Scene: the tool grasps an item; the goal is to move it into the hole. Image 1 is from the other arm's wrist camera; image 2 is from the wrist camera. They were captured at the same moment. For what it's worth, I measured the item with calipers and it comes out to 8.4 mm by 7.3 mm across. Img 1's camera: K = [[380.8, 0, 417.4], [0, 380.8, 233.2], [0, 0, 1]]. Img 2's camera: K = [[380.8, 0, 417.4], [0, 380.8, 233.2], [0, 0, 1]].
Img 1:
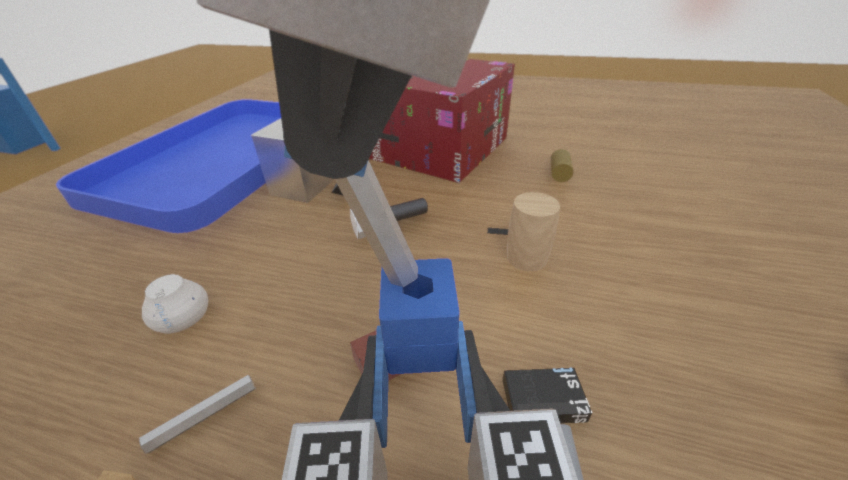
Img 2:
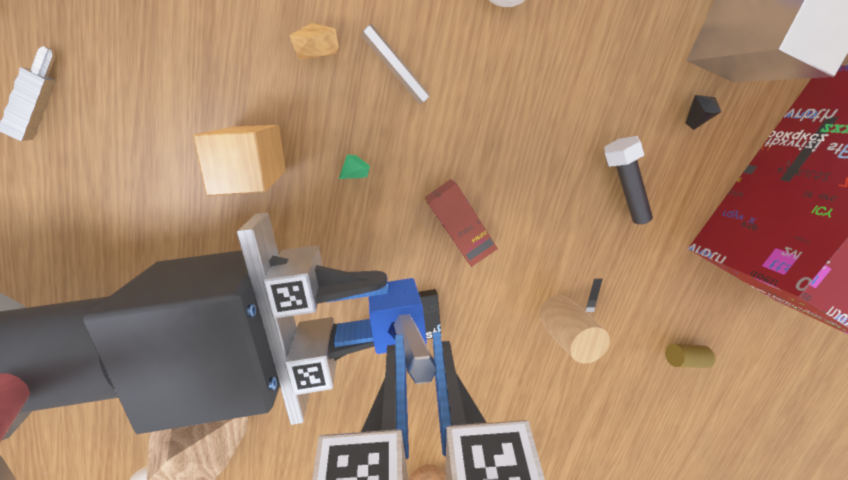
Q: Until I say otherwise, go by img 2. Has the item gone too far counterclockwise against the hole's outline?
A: No

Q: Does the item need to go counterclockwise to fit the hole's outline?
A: Yes

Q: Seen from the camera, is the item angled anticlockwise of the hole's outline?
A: No

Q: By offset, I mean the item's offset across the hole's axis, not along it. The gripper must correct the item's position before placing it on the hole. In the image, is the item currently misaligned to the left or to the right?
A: To the right

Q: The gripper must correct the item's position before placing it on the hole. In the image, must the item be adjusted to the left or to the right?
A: To the left

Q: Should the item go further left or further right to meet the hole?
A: left

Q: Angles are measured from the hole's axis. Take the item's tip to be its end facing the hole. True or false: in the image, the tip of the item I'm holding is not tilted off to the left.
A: False

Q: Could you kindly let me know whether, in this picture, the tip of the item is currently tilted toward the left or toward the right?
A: The tip is tilted toward the left.

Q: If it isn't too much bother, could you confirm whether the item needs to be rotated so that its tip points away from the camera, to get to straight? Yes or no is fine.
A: No

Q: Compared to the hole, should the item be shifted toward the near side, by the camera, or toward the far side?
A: Toward the far side, 3 mm.
